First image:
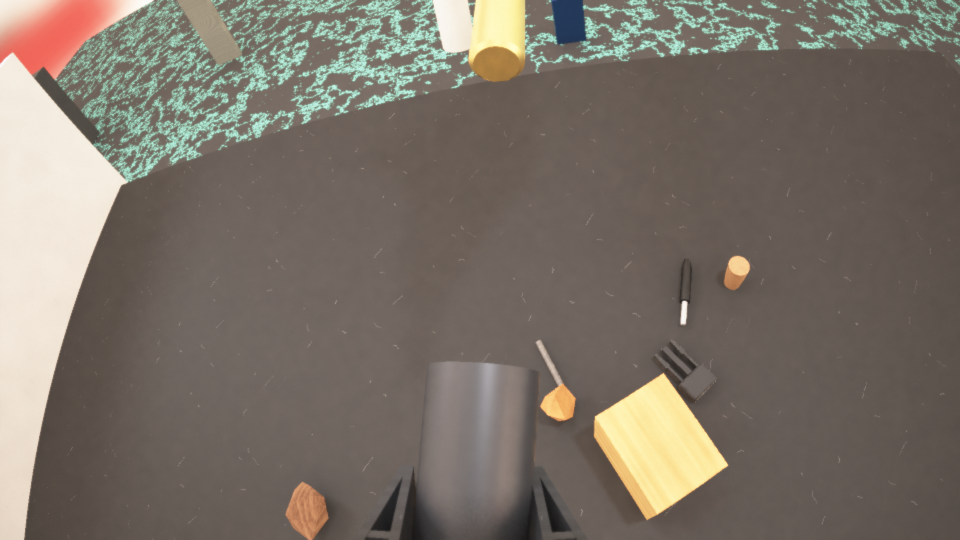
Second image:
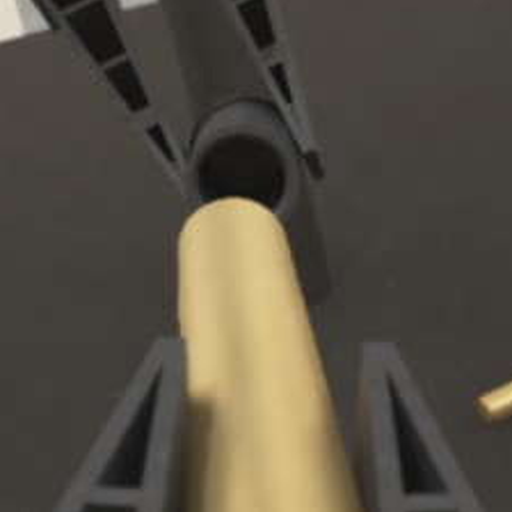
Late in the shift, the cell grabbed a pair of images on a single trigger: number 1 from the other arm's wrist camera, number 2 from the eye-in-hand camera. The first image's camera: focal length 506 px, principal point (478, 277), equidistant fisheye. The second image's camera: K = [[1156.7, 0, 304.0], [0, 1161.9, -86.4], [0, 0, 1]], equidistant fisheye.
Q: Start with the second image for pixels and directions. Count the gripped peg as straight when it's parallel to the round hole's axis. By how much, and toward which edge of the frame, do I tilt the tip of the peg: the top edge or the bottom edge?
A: 7.6° toward the bottom edge
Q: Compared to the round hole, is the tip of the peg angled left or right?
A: Left.
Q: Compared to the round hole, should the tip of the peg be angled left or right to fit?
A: Right.
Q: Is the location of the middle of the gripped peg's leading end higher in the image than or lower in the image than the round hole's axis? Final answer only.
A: higher
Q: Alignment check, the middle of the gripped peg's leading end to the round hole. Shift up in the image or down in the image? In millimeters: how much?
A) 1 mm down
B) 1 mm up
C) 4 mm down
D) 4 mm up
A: C
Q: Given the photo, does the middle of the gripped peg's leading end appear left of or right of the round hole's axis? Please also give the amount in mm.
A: 0 mm
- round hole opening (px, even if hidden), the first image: (483, 370)
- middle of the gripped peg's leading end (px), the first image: (496, 64)
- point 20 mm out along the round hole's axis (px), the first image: (491, 267)
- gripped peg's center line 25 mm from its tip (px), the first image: (500, 6)
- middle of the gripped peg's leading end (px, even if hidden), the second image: (232, 246)
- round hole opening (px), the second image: (241, 182)
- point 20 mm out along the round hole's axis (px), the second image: (239, 204)
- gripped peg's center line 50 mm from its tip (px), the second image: (264, 460)
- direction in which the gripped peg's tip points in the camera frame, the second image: [-0.11, -0.08, 0.99]
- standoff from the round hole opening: 68 mm
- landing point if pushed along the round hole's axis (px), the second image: (242, 159)
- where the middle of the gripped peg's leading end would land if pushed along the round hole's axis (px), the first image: (472, 367)
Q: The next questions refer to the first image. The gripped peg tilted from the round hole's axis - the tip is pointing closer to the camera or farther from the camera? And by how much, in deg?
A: closer, 8.8°
